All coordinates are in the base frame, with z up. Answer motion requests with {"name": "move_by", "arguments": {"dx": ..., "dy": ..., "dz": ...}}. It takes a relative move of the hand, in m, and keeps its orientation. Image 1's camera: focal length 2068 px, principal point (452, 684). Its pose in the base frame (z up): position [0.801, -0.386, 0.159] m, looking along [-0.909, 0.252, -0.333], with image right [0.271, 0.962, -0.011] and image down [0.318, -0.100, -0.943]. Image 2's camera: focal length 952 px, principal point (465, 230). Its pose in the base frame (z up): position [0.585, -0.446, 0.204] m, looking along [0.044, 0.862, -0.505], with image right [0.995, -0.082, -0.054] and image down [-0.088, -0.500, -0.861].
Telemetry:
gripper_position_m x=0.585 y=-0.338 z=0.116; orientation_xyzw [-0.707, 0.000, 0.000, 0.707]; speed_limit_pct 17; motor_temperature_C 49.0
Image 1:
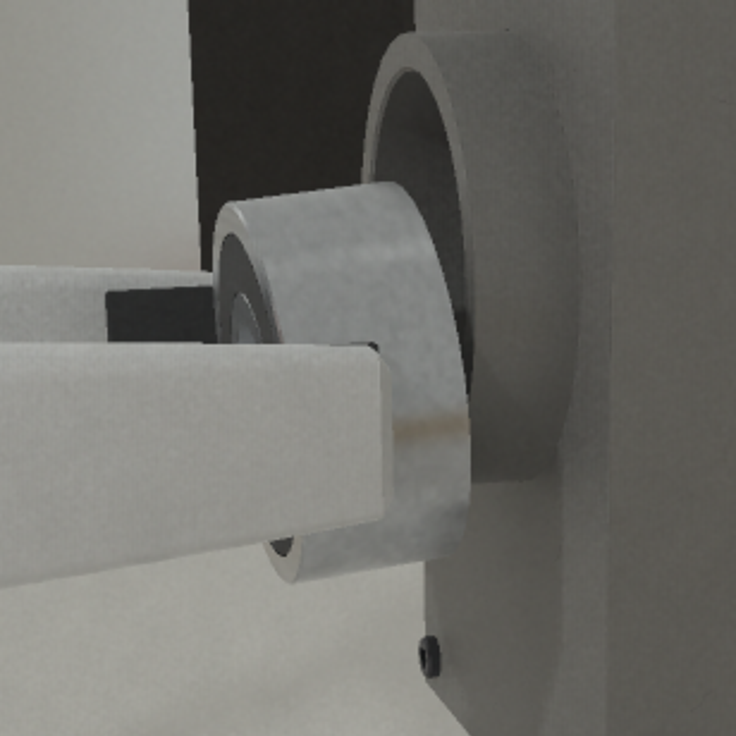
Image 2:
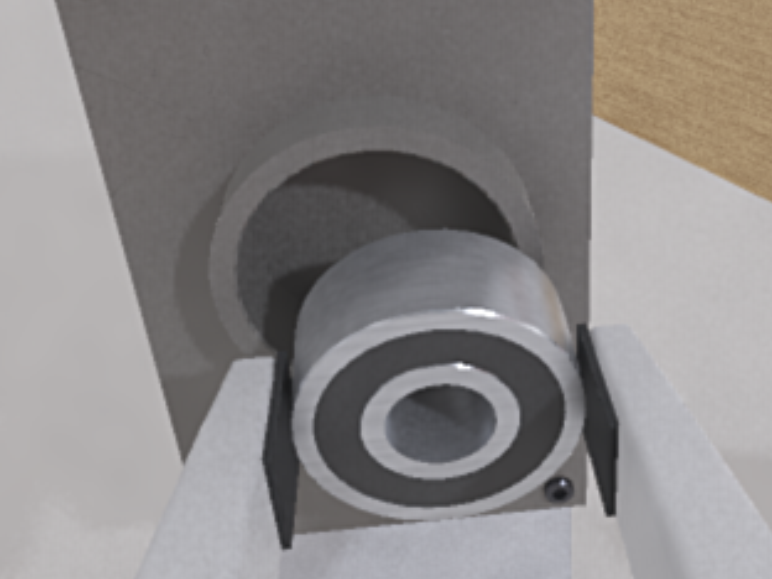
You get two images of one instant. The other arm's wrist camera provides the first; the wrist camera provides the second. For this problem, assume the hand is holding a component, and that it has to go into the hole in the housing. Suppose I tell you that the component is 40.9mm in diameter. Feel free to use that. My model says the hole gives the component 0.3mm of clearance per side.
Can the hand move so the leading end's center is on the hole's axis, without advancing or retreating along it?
{"name": "move_by", "arguments": {"dx": -0.007, "dy": 0.000, "dz": 0.010}}
